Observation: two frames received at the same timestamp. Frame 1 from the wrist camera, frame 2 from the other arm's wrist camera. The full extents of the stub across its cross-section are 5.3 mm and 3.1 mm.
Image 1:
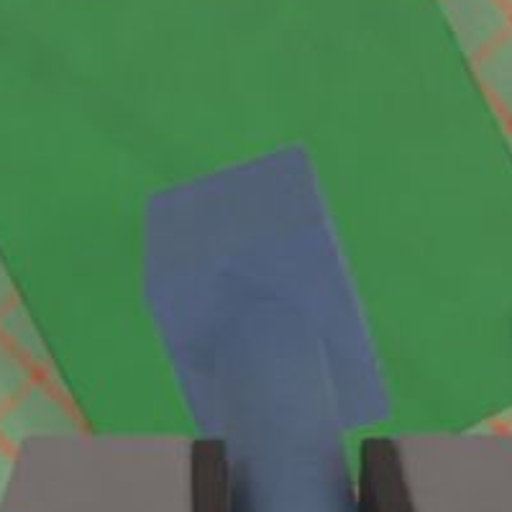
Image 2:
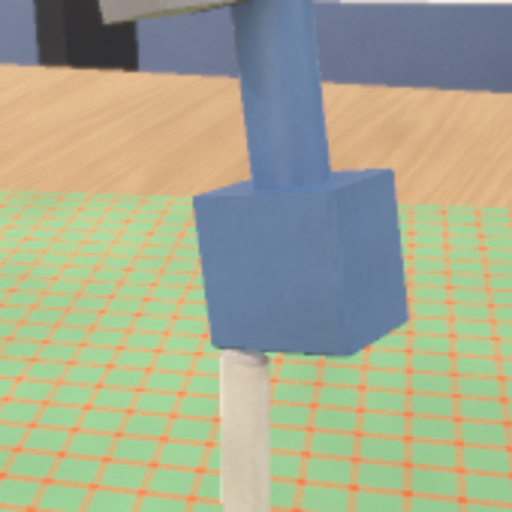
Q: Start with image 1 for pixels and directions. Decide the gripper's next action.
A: Tilt the held cover's rear end 2 deg right and 13 deg up in the image, pivoting on its leading end. Twist it 7 deg counterclockwise, as seen from its rear end. Move the held cover 3.2 mm right and 6.2 mm down in the image. Then push it straight on.
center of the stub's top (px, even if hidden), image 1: (289, 322)
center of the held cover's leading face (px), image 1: (254, 254)
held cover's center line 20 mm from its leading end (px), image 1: (273, 388)
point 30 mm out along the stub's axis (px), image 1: (352, 450)
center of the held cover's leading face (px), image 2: (310, 334)
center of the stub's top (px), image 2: (244, 350)
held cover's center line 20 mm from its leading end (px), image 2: (285, 131)
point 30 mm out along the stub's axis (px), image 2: (242, 60)
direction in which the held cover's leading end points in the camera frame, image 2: [0.15, 0.98, 0.14]
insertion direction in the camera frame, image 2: [0.07, 0.93, 0.36]
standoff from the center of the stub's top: 3.3 mm
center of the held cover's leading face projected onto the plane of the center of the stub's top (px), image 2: (309, 365)
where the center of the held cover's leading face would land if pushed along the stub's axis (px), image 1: (250, 245)
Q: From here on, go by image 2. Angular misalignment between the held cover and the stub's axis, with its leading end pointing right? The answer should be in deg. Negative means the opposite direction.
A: 7
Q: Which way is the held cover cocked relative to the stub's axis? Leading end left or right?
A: right
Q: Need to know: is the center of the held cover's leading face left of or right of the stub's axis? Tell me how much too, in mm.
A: 6.4 mm right
